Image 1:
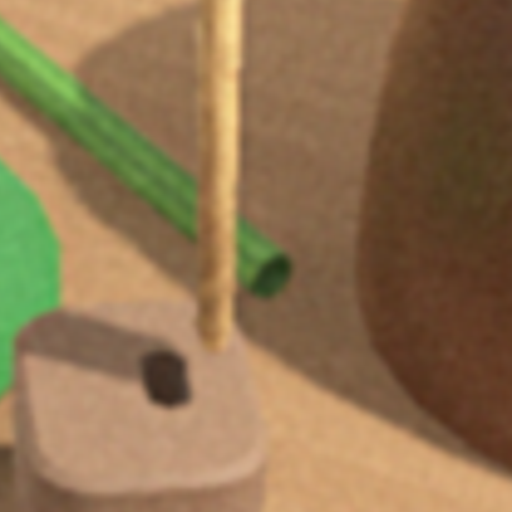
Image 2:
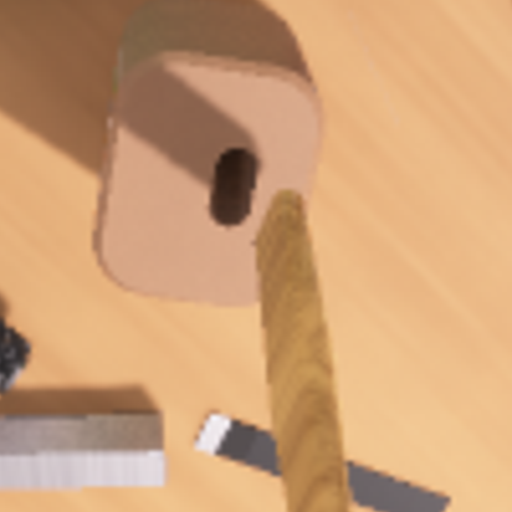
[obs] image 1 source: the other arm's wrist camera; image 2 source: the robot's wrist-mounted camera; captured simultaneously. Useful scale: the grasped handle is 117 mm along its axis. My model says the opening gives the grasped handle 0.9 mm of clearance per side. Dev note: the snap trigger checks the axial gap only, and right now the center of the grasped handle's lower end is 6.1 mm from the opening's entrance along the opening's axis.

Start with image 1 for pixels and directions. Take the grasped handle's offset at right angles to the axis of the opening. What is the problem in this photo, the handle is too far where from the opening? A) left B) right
B
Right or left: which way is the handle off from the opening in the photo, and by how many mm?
Right, 6 mm
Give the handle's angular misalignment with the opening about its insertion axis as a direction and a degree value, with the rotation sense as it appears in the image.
clockwise 10 deg
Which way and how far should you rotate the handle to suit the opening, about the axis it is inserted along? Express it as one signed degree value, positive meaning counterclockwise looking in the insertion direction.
+10°
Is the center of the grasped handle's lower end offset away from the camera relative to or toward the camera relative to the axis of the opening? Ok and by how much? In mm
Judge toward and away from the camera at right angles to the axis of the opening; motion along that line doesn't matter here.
Away, 1 mm
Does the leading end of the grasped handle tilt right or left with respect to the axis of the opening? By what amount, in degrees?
Right, 2°
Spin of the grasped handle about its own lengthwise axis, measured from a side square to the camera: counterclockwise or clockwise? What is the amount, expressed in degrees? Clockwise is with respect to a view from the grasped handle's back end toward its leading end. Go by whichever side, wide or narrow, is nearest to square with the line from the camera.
Clockwise, 1°
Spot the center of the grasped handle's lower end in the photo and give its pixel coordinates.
(213, 338)
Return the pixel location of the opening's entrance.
(166, 378)
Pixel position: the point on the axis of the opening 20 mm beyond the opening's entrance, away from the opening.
(170, 248)
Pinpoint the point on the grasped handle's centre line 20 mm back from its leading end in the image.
(215, 205)
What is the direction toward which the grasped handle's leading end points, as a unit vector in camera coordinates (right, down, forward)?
[-0.01, 0.69, 0.72]
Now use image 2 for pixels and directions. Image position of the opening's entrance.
(233, 187)
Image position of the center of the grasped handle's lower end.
(277, 212)
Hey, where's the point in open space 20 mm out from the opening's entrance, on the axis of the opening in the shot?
(242, 247)
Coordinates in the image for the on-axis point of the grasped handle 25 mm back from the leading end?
(289, 294)
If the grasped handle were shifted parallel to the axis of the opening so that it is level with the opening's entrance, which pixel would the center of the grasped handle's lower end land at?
(273, 195)
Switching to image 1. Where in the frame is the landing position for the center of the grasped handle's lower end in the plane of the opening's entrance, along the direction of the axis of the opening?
(211, 377)
